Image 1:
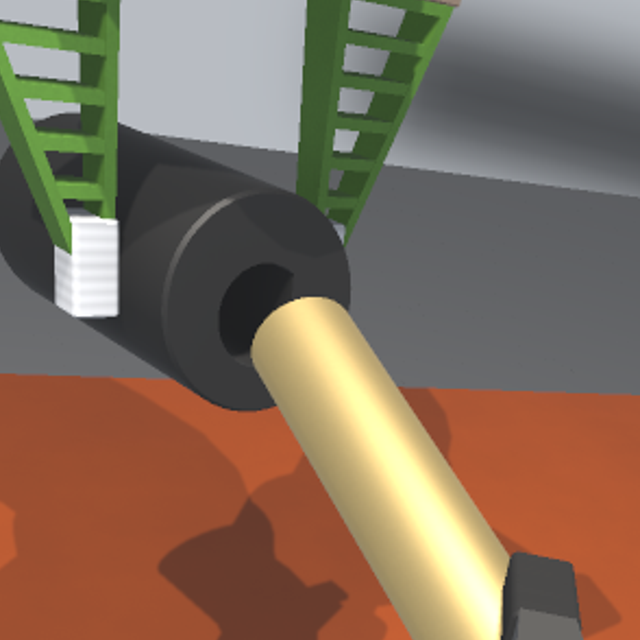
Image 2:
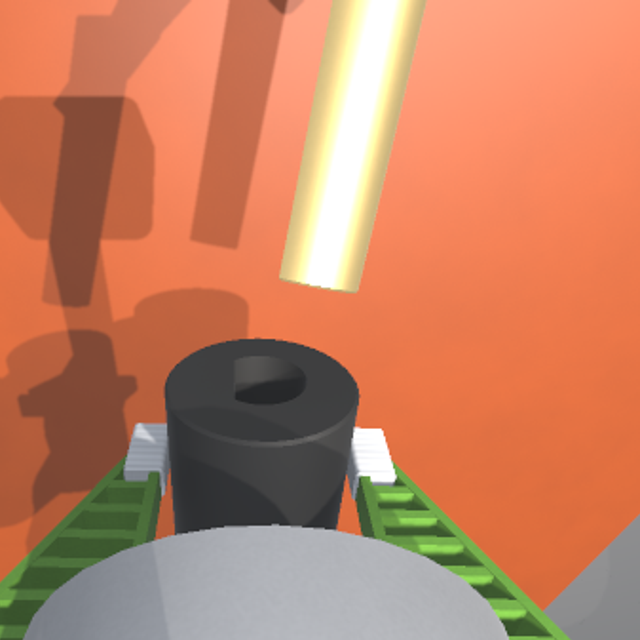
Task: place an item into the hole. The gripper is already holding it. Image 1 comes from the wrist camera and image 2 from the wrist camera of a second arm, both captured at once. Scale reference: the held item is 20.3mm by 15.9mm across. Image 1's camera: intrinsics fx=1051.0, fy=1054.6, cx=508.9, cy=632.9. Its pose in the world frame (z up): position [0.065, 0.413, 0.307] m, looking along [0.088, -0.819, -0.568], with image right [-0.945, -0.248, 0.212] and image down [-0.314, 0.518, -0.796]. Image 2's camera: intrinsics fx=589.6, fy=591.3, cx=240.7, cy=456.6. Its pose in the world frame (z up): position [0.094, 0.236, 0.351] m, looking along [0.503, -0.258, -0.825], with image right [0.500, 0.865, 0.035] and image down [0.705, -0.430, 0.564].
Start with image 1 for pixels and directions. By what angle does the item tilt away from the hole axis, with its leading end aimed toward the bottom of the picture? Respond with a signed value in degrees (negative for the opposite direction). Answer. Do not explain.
-22
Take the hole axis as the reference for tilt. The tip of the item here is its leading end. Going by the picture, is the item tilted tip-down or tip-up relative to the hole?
tip-up
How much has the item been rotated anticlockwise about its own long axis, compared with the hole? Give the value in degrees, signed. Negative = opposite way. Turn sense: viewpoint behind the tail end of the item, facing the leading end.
-10
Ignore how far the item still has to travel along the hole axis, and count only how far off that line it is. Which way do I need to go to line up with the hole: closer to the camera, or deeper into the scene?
Deeper into the scene.
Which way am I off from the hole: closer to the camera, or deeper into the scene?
Closer to the camera.
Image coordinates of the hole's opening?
x=264, y=316
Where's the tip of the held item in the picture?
x=301, y=341
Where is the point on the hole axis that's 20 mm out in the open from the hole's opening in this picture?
x=321, y=346
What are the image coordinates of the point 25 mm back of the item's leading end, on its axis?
x=357, y=429
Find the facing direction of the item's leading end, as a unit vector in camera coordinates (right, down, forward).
[-0.48, -0.75, 0.45]
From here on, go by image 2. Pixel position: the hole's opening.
x=261, y=379
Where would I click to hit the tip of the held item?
x=309, y=284
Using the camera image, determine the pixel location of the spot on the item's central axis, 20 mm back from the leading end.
x=330, y=180
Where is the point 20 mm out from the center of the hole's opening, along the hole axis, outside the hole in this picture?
x=265, y=300
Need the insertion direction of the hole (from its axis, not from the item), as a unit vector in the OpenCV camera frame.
[-0.02, 0.77, 0.64]
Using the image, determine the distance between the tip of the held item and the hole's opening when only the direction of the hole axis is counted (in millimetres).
25.2
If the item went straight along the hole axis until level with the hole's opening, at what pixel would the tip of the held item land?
x=299, y=387
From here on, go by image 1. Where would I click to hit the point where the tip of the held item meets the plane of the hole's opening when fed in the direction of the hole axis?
x=228, y=302
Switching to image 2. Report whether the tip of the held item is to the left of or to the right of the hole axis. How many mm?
9.0 mm right
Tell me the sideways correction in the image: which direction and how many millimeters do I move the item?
Left, 9.0 mm
